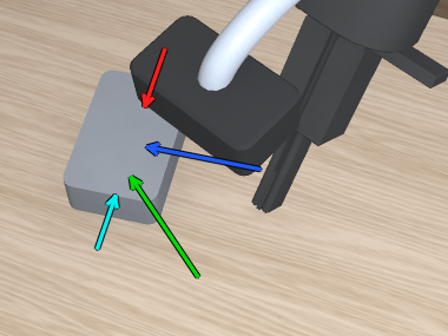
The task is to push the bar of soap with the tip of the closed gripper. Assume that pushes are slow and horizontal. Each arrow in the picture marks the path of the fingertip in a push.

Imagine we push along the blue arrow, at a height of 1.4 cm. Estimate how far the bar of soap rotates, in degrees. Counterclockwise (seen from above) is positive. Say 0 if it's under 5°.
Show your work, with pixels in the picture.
The push goes from (259, 169) to (148, 147).
In the picture, it goes mostly left.
The center of mass is at (130, 145).
The push's line passes through the center of mass.
Pushing left, through the center of mass, slides it with almost no turn.
Answer: 0
